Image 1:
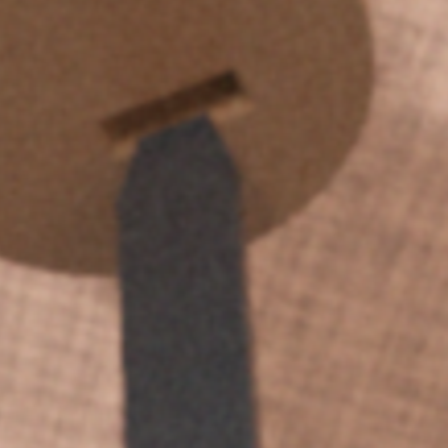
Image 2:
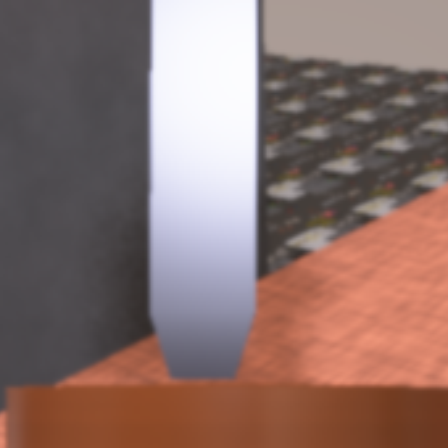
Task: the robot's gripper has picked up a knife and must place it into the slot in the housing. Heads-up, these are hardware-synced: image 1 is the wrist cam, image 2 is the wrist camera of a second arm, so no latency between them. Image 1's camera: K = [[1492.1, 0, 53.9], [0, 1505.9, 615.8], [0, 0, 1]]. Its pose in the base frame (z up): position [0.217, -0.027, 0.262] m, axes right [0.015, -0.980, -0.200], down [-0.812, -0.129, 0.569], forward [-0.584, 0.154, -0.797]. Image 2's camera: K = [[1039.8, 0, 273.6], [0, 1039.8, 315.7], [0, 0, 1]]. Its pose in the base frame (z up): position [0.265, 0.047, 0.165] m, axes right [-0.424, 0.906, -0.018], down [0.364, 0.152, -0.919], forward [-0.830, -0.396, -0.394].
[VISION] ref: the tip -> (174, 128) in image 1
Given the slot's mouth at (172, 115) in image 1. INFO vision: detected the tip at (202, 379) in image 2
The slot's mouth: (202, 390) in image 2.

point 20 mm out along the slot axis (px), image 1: (180, 267)
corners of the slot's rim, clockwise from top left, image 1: (98, 126), (231, 74), (247, 105), (116, 155)
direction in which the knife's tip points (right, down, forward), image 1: [0.00, -0.88, 0.48]
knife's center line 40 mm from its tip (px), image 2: (204, 53)
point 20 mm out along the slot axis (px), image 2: (203, 224)
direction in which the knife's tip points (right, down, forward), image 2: [0.00, 1.00, -0.09]
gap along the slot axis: 1.3 mm
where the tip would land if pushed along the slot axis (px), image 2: (202, 390)
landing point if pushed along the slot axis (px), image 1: (174, 119)
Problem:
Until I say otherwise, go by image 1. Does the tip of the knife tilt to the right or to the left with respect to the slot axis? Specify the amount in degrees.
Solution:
0°
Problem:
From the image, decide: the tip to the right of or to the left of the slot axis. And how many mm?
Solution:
right, 0.2 mm
